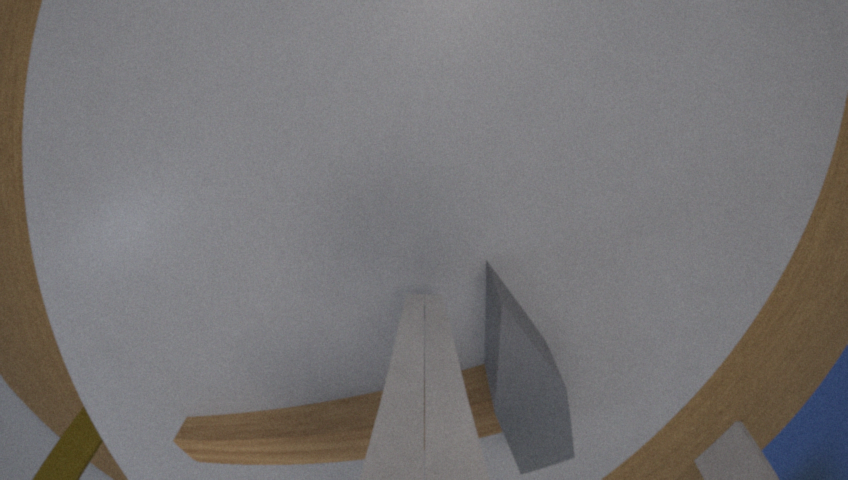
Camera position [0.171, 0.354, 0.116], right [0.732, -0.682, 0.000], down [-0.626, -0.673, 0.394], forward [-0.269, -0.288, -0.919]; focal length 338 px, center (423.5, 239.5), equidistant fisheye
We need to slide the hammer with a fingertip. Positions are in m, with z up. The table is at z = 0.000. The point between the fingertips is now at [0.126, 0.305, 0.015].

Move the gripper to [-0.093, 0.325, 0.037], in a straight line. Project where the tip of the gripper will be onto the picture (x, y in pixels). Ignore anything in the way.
[173, 462]

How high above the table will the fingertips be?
0.037 m

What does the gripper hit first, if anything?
Nothing
